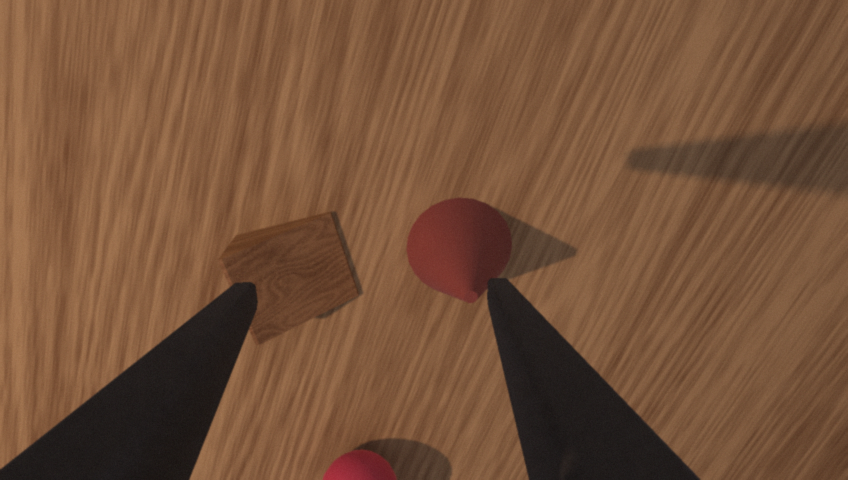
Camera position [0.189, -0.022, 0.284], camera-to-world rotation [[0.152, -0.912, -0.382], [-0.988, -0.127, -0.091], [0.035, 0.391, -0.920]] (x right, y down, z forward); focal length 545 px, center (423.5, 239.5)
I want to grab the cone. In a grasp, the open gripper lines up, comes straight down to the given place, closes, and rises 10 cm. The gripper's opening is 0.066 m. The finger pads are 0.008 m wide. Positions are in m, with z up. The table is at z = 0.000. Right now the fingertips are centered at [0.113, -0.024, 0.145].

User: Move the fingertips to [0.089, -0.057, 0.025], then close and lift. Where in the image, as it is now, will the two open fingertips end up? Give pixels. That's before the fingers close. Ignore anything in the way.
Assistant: [379, 228] and [508, 226]

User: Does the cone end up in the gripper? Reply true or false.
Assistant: false

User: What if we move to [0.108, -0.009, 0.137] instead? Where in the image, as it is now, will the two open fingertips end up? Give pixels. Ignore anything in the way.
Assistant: [212, 289] and [432, 286]

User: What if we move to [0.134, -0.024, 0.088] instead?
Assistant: [297, 168] and [476, 166]

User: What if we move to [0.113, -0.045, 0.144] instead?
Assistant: [331, 300] and [556, 295]

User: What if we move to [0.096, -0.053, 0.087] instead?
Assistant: [367, 270] and [530, 267]
